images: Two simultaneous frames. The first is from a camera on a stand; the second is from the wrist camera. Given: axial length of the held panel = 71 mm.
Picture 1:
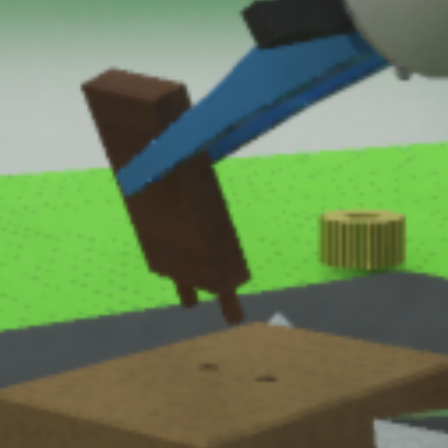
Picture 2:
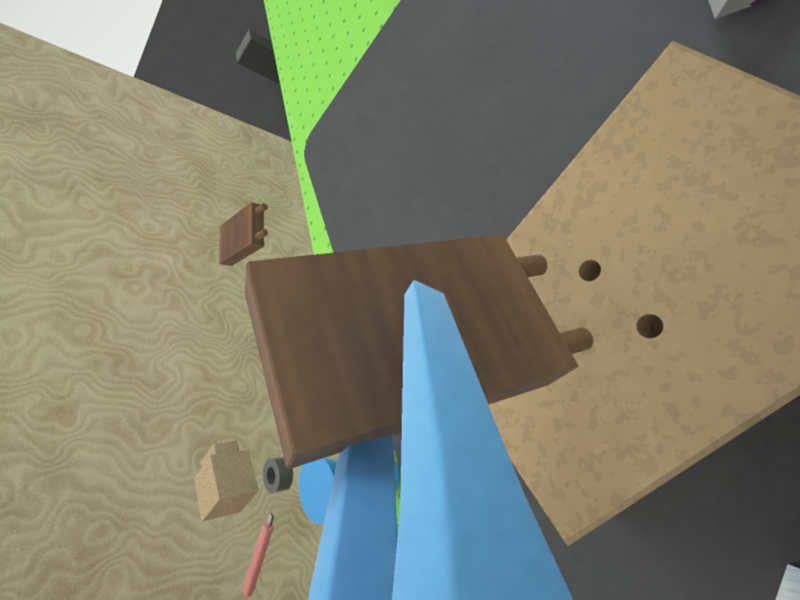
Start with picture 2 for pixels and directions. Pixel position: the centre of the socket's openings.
(618, 296)
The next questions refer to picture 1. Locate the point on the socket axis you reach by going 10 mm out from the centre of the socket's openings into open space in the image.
(236, 338)
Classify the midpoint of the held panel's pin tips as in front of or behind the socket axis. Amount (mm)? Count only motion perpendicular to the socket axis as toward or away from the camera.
In front, 3.0 mm
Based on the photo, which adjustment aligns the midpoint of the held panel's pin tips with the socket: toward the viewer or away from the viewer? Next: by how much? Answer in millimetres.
Away, 3.0 mm
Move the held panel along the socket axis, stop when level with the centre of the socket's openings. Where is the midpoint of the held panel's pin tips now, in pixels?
(213, 376)
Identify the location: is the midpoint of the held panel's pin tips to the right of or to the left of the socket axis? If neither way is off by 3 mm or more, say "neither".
Left
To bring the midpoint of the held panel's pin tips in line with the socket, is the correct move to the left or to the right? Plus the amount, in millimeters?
Right, 6.5 mm
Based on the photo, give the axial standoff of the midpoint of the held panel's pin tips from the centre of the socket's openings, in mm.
18.2 mm
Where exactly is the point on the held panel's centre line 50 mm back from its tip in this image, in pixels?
(156, 153)
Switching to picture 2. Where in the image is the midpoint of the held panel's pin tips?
(562, 299)
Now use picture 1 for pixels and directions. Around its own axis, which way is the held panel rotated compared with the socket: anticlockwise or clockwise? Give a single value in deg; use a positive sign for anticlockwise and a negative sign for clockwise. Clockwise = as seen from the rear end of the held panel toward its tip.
-14
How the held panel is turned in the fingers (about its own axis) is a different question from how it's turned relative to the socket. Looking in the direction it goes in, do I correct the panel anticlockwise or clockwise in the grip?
anticlockwise
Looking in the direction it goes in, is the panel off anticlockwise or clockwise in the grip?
clockwise
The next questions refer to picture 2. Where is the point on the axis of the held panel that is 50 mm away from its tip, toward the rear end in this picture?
(375, 338)
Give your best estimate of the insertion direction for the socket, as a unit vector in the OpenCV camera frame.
[0.71, 0.11, 0.70]
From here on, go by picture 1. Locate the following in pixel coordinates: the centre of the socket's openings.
(236, 373)
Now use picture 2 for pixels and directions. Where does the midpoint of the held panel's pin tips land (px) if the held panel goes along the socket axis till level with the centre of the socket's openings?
(592, 306)
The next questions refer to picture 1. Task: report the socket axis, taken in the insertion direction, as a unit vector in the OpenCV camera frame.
[0.00, 0.99, 0.14]
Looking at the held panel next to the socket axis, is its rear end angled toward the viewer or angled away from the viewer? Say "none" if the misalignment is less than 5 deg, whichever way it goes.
Toward
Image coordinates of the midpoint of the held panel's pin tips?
(213, 312)
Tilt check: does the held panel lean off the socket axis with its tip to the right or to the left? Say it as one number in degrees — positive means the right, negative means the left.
17
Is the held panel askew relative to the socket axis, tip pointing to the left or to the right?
Right
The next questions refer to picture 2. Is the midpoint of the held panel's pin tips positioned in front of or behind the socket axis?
Behind
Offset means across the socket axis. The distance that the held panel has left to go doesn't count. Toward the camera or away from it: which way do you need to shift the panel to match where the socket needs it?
Toward
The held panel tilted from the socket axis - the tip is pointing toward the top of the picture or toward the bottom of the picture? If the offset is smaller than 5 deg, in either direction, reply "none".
Up
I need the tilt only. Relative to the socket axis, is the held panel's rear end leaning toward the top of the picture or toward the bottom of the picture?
Down
